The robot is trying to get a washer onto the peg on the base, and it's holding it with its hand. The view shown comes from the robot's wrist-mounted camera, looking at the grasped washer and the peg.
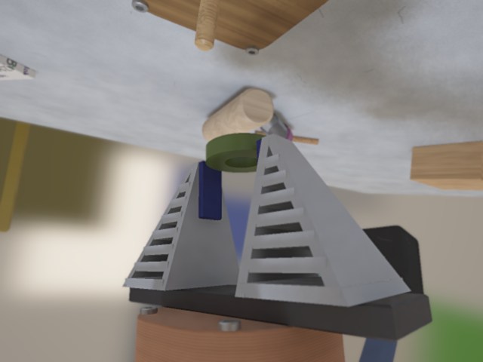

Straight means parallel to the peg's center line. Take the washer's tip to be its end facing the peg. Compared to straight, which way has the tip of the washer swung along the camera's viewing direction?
Away from the camera
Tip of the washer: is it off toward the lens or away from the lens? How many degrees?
Away from the lens, 10°
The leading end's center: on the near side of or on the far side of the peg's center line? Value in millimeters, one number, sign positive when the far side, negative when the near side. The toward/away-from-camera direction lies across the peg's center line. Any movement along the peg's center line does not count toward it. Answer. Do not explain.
+11.9
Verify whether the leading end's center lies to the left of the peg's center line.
no
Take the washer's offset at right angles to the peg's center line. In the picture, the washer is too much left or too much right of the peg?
Too much right
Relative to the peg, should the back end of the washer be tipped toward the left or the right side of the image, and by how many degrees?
Toward the left side, 8 degrees
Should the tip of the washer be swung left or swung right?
It should be swung right.
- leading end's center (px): [242, 146]
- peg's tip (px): [203, 47]
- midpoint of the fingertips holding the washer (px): [237, 153]
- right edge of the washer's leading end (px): [277, 147]
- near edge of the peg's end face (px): [203, 44]
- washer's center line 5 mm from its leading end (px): [242, 160]
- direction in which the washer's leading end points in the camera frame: [-0.02, -0.97, 0.25]
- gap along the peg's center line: 26.6 mm
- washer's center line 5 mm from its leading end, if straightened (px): [240, 161]
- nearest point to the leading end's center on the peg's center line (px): [190, 131]
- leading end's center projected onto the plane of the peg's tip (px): [252, 72]
